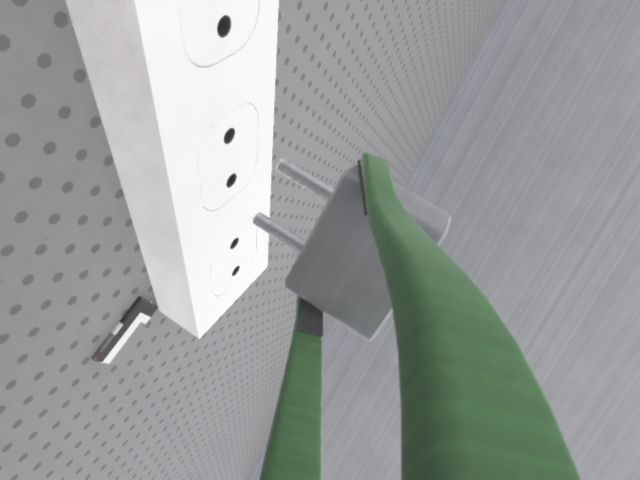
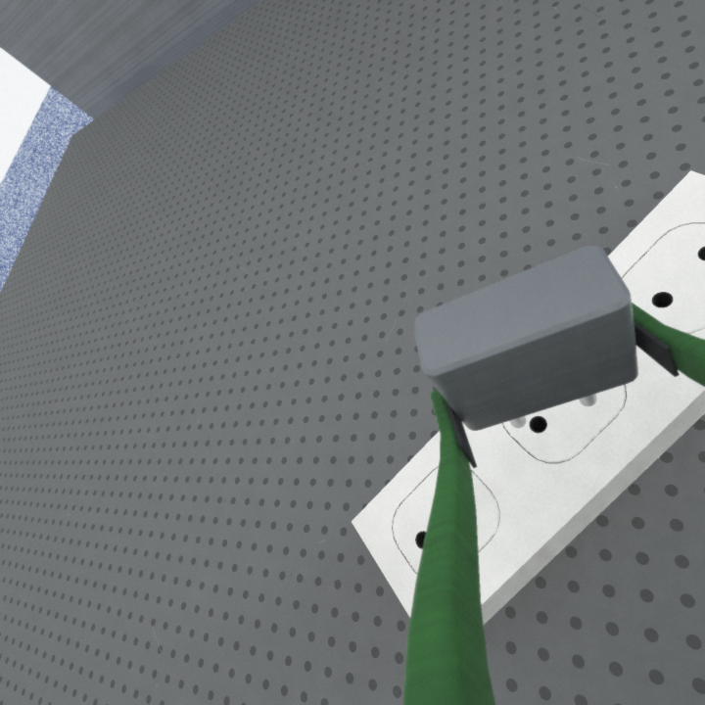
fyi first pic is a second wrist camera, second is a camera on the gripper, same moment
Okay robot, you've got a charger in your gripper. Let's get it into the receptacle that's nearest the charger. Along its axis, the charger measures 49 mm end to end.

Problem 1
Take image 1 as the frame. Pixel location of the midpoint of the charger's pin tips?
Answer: (267, 191)
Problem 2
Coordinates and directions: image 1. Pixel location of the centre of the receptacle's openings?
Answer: (230, 159)
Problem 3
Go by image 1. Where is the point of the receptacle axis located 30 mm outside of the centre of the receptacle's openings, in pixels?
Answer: (306, 201)
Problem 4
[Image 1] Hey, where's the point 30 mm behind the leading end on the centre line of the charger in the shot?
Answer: (353, 245)
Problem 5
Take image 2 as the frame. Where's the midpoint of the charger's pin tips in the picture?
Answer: (552, 411)
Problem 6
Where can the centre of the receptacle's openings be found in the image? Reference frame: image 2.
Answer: (559, 403)
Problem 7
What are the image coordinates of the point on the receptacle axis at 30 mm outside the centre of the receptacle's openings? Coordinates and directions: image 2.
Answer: (533, 370)
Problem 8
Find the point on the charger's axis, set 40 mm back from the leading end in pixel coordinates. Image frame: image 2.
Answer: (519, 333)
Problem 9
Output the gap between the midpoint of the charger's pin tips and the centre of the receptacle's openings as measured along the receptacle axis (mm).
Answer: 20.6 mm
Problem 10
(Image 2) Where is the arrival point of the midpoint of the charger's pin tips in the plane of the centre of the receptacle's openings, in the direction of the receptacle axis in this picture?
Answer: (568, 429)
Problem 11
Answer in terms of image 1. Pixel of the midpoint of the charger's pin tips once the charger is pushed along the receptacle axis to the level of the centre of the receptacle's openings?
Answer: (213, 161)
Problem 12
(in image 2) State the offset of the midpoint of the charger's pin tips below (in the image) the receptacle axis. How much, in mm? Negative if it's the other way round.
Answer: 8.9
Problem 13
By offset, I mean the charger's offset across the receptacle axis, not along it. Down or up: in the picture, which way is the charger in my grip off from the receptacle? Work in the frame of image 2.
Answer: down
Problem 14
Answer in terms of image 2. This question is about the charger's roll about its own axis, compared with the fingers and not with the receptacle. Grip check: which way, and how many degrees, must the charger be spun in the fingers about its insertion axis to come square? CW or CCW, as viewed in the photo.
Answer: CCW 8°
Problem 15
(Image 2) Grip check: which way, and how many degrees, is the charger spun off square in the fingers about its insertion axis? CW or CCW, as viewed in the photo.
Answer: CW 8°
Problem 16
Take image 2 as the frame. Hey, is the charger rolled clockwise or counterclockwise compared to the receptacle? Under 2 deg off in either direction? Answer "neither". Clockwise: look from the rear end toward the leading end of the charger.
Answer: Clockwise
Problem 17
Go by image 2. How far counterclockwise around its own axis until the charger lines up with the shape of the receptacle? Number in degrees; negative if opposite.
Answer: 26
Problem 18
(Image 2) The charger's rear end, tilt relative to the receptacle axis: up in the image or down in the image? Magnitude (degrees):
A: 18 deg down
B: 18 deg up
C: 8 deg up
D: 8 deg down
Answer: C
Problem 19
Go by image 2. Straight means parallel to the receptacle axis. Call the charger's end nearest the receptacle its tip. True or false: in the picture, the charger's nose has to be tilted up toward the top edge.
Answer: True
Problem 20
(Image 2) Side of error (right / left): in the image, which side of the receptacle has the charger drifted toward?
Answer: Right
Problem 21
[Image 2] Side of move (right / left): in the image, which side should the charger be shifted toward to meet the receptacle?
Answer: Left
